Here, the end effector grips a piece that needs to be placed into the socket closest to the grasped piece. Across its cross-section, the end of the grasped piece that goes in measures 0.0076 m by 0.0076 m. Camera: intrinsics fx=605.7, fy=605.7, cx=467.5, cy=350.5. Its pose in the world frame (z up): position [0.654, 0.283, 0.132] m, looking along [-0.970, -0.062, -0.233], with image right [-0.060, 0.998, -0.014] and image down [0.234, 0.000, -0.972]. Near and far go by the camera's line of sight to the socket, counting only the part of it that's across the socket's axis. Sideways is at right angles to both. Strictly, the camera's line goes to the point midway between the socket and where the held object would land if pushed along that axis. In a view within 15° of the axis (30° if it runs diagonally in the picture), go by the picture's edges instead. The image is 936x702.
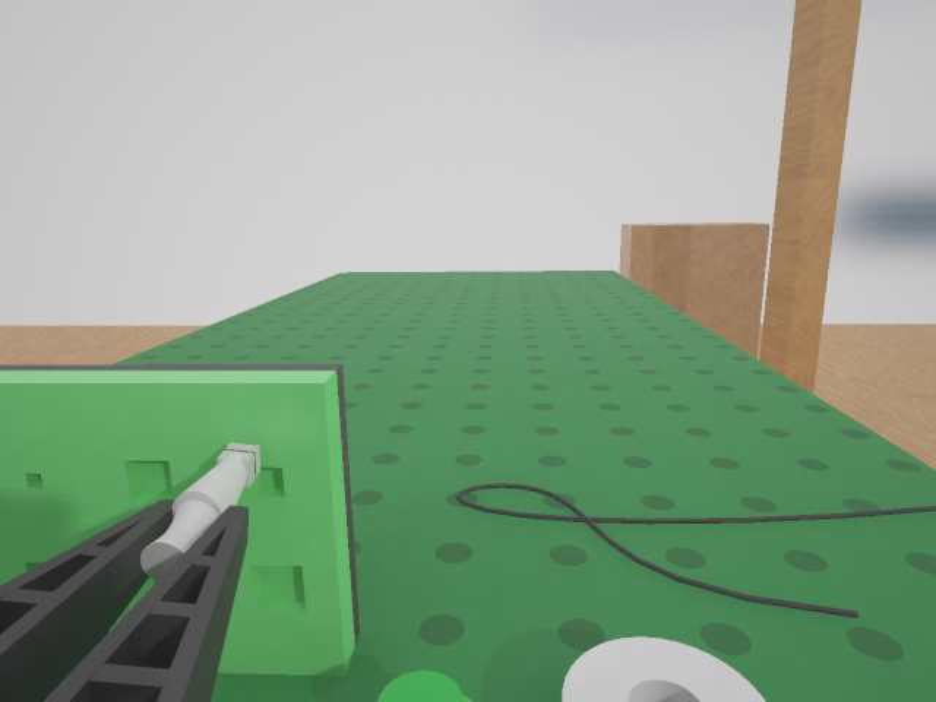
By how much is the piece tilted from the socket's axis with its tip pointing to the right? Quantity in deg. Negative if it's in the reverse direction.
-5
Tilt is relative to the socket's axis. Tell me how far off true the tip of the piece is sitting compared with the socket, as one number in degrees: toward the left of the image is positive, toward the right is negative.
5°
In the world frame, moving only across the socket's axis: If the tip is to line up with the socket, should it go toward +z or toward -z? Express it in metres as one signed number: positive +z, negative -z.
-0.0086
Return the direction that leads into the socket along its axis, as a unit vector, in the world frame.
[-1.00, -0.01, 0.00]
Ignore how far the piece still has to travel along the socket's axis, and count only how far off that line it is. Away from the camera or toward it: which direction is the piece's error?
Toward the camera.
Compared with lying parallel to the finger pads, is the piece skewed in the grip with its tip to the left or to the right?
right
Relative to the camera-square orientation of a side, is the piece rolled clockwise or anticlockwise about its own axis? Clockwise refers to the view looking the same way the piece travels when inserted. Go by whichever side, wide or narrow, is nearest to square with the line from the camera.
anticlockwise
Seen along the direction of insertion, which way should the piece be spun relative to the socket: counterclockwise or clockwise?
It should be spun counterclockwise.
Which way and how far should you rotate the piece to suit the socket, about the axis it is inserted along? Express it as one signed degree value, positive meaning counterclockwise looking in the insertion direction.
+7°
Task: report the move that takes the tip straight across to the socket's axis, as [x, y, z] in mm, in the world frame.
[-0.1, 4.0, -8.6]
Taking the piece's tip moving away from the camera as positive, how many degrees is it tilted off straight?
-6°
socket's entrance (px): (267, 482)
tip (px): (246, 456)
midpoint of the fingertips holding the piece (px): (205, 519)
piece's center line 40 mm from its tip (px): (166, 562)
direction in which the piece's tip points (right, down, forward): [0.05, -0.37, 0.93]
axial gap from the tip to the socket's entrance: 0.0024 m
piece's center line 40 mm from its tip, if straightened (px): (164, 538)
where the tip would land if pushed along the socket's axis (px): (249, 452)
